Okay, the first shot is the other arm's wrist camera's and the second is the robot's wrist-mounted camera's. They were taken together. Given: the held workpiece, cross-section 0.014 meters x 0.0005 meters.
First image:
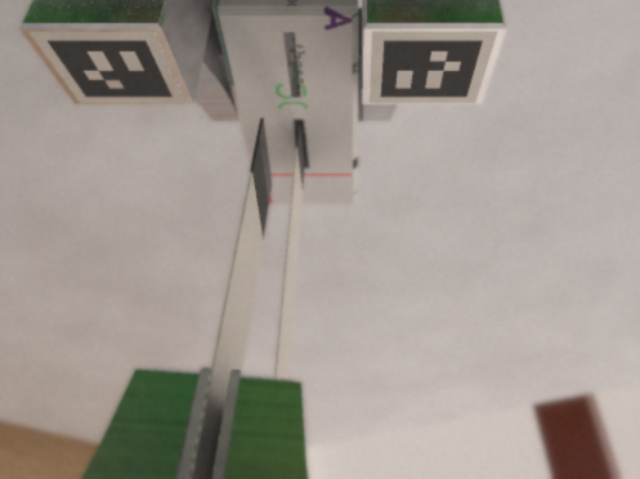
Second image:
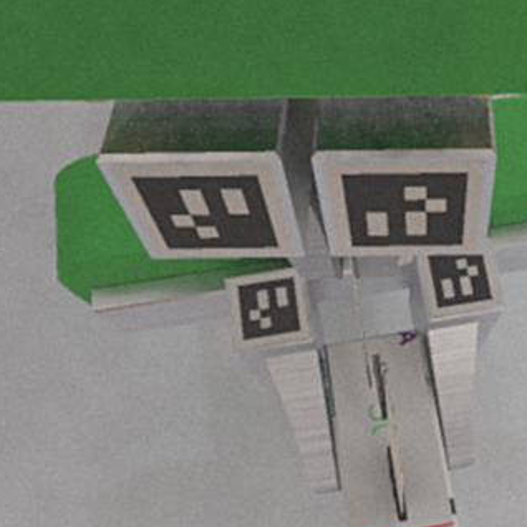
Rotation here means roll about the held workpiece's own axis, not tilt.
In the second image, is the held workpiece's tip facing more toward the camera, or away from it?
away
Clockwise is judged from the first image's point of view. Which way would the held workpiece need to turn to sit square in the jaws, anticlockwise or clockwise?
clockwise
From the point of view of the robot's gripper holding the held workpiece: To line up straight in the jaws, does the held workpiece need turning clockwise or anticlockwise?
clockwise
